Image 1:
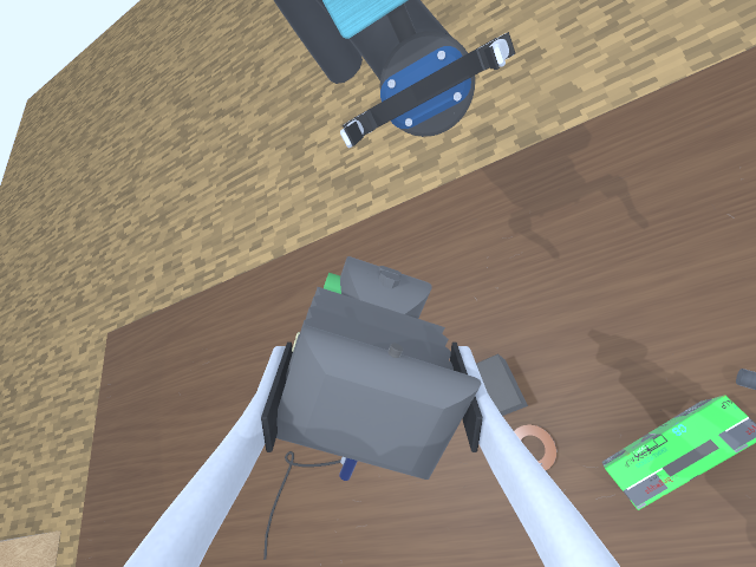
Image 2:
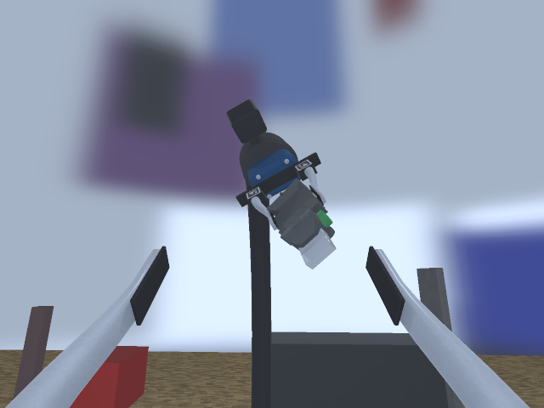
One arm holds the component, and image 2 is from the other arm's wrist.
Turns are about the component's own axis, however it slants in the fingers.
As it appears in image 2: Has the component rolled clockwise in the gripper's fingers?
No
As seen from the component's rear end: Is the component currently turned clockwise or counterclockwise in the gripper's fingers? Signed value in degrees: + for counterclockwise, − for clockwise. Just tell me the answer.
-19
